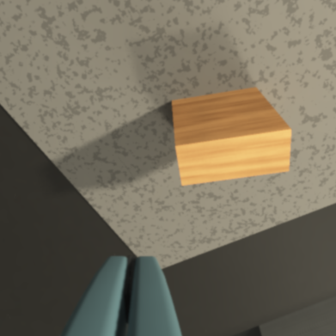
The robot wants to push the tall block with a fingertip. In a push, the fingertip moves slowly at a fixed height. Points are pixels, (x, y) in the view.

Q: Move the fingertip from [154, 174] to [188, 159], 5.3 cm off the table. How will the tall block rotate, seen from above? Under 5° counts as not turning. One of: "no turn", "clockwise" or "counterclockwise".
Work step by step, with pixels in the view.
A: In the view, it goes mostly right.
The center of mass is at [222, 131]. Projected to the push's height, it's at [227, 143].
The push's line passes through the center of mass.
Pushing right, through the center of mass, slides it with almost no turn.
Answer: no turn
